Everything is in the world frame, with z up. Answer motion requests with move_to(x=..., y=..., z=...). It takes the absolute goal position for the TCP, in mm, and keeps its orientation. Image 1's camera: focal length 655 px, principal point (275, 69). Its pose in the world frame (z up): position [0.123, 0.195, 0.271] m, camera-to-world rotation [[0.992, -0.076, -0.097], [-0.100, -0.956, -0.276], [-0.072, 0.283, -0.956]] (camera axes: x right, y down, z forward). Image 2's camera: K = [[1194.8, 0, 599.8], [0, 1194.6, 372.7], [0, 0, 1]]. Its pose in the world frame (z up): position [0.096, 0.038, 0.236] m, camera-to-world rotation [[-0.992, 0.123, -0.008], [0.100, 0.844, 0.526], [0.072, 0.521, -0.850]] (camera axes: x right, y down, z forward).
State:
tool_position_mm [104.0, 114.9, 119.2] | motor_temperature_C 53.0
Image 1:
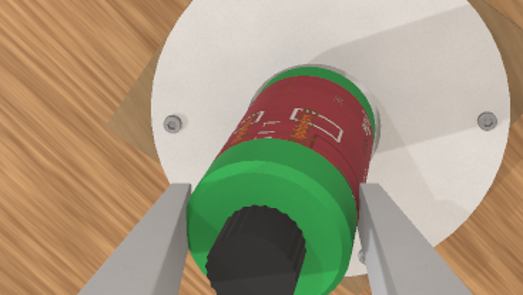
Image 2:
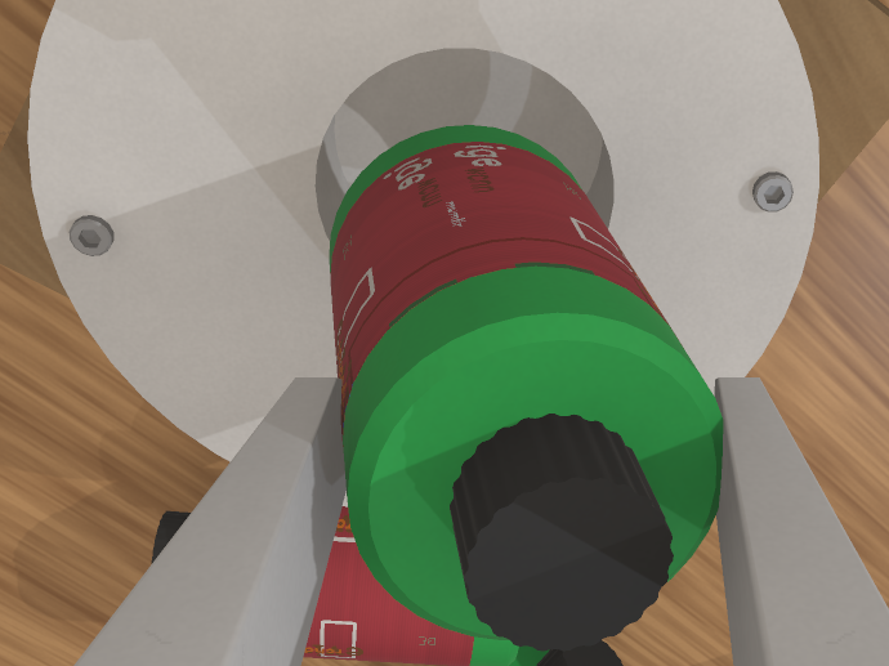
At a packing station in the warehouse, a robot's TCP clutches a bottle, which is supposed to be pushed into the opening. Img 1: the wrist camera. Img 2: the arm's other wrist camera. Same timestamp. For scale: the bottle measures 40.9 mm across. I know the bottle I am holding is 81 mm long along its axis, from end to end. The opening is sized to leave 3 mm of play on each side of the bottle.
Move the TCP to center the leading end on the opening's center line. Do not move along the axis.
move_to(x=103.0, y=109.4, z=119.2)
